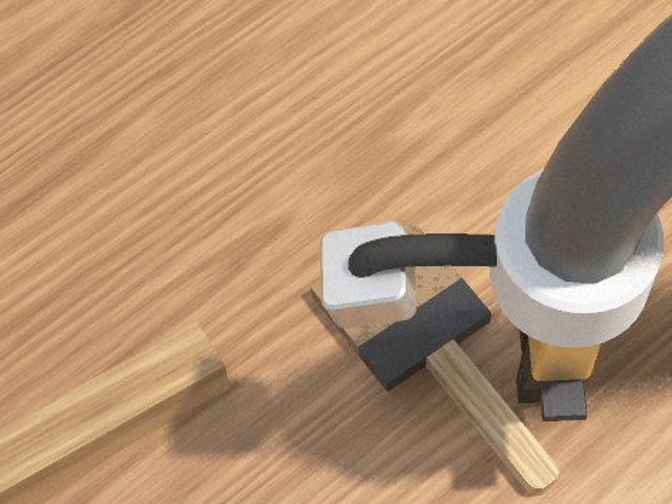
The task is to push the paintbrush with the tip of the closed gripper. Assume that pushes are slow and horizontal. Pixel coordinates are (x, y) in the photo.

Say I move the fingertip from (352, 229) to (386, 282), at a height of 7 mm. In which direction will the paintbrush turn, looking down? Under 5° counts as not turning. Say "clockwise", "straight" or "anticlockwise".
straight
